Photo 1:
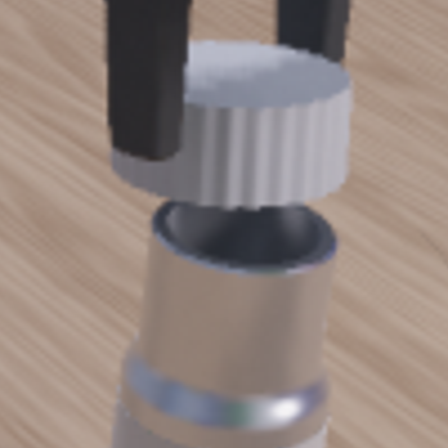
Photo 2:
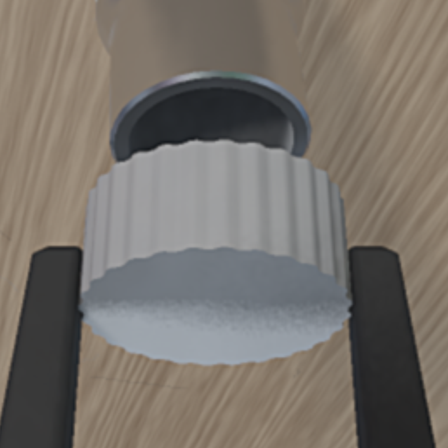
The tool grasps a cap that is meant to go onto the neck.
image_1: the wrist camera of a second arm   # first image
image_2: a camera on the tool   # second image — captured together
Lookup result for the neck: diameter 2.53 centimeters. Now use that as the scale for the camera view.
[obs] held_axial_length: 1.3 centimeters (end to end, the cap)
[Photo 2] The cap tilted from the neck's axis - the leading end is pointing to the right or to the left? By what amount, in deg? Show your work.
Leading end at [215, 211]
10 mm back along its center line: [215, 285]
If it were straight, that would be at [220, 280]
The difference has a component of 5.9 px to the left
At about 8.55 px/mm, that's 5.9 / 8.55 = 0.7 mm
Its rear end leans asin(0.7 / 10) = 4° that way, so its leading end points to the right
Answer: 4 degrees right
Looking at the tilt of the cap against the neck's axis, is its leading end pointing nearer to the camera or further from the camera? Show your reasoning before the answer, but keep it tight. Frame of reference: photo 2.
Leading end at [215, 211]
10 mm back along its center line: [215, 285]
If it were straight, that would be at [220, 280]
The difference has a component of 5.7 px further from the camera
At about 4.78 px/mm, that's 5.7 / 4.78 = 1.2 mm
Its rear end leans asin(1.2 / 10) = 7° that way, so its leading end points nearer to the camera
Answer: Nearer
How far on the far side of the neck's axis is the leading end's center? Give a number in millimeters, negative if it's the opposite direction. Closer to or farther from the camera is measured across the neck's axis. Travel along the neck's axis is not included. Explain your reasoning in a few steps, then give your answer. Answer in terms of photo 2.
Photo 2: leading end at [215, 211], neck at [211, 144]
Photo 1: leading end at [228, 168], neck at [244, 227]
Let g be the gap along the axis, d the offset away from photo 2's camera, and s the offset to the right in photo 2
s ≈ -0.1 mm
In photo 2 it looks 8.1 mm out along the axis: 0.76 g + 0.64 d = 8.1
In photo 1 it looks -3.3 mm across the axis (right is positive): -0.87 d - 0.49 s = -3.3
Solving: g = 7.4 mm, d = 3.8 mm
Answer: 3.8
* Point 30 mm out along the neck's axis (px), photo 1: [271, 21]
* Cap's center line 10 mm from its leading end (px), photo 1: [231, 97]
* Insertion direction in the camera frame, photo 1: [-0.09, 0.90, 0.42]
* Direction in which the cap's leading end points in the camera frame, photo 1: [-0.03, 0.95, 0.30]
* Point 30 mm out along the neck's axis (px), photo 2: [228, 361]
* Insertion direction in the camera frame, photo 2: [-0.06, -0.72, 0.69]
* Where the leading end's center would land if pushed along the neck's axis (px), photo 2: [211, 163]
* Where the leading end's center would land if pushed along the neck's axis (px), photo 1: [221, 218]
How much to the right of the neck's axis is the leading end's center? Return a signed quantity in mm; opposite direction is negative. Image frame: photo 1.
-3.2
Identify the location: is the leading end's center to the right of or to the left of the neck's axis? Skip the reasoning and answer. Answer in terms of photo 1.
Left
